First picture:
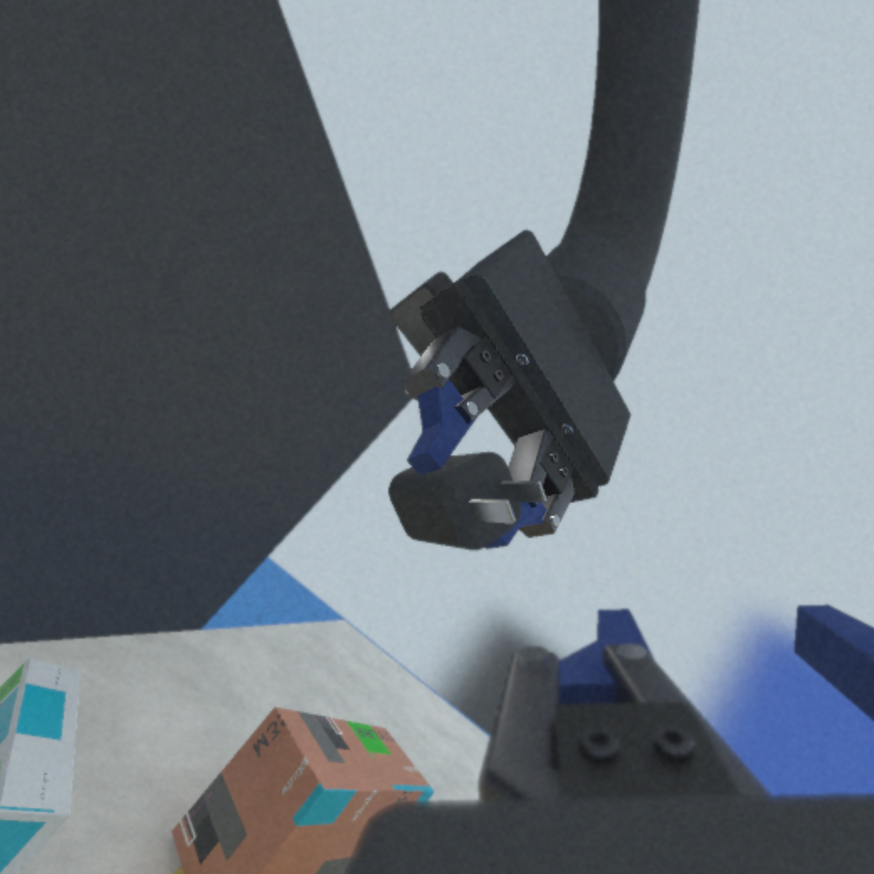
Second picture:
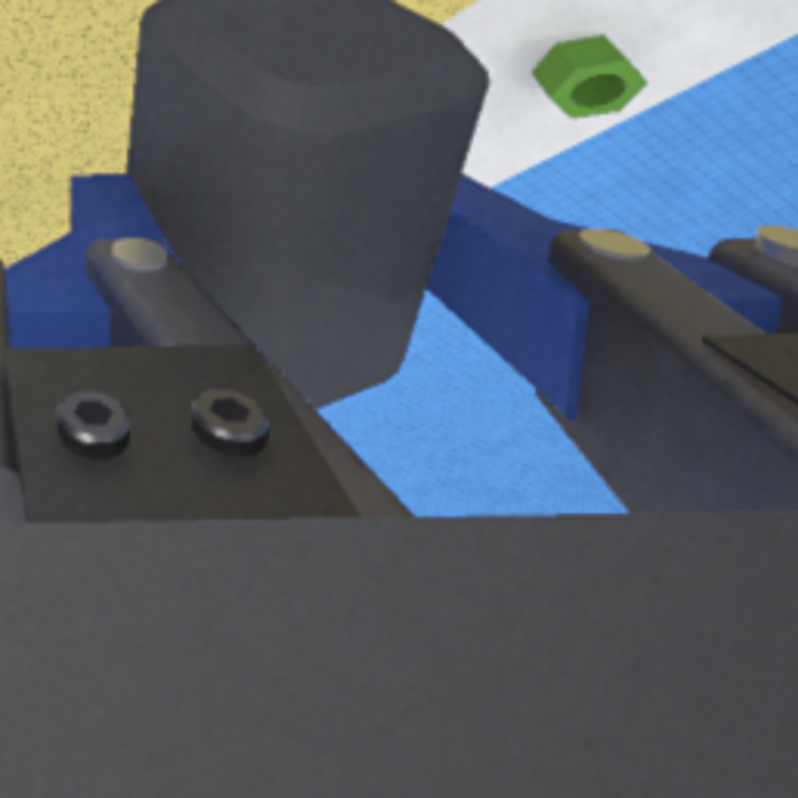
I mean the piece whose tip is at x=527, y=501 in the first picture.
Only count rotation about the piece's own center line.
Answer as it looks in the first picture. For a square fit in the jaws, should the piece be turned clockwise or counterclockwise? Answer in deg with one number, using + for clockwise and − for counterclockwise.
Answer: -20
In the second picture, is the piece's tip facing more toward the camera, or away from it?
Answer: Away
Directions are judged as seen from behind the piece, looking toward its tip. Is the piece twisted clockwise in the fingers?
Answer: No
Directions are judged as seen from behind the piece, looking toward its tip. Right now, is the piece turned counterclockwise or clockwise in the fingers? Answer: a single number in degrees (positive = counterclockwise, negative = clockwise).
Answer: +20
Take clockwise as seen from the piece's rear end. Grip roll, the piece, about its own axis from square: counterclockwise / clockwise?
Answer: Counterclockwise
